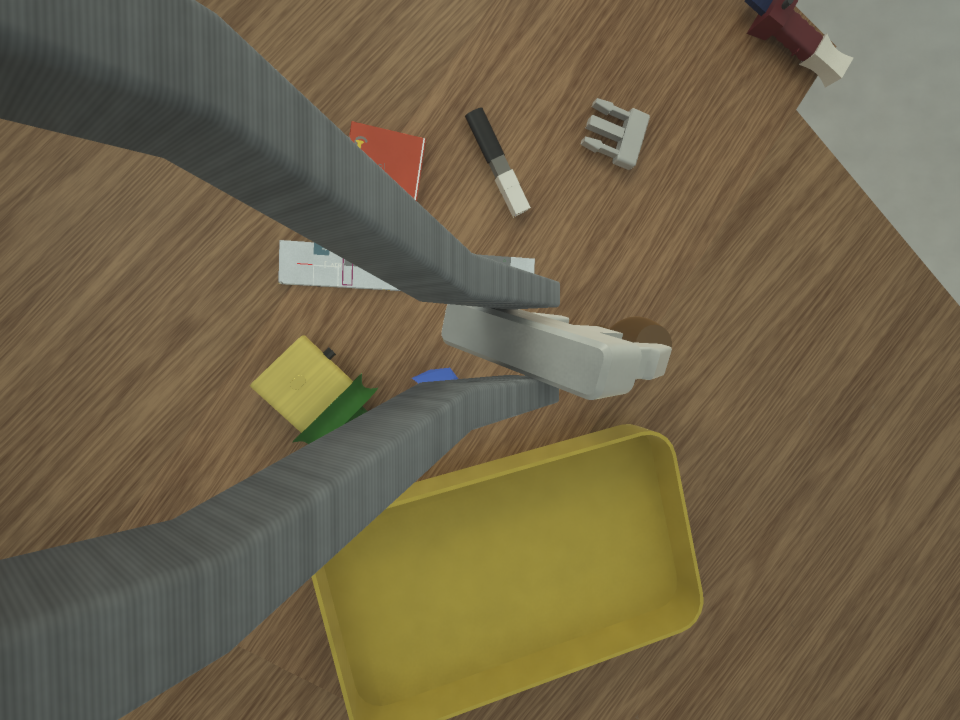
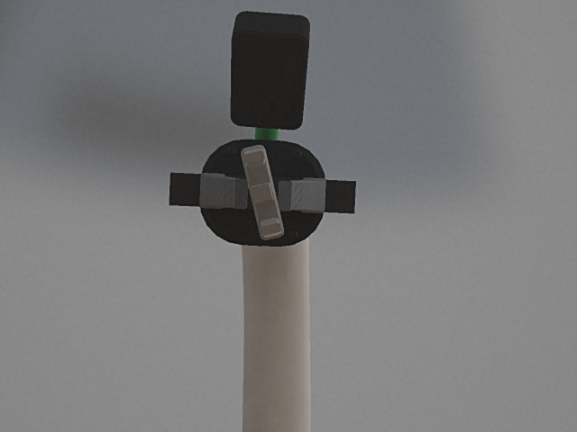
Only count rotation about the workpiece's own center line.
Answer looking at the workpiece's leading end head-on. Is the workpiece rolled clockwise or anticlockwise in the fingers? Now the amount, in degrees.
anticlockwise, 15.7°
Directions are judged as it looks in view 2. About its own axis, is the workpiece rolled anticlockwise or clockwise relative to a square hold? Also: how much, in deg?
anticlockwise, 15.7°
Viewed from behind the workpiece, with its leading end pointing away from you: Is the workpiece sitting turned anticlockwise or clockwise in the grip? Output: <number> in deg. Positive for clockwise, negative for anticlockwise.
15.7
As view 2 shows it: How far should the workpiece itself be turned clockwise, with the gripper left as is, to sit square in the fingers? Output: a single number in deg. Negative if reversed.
15.7
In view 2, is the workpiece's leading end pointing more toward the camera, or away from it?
toward
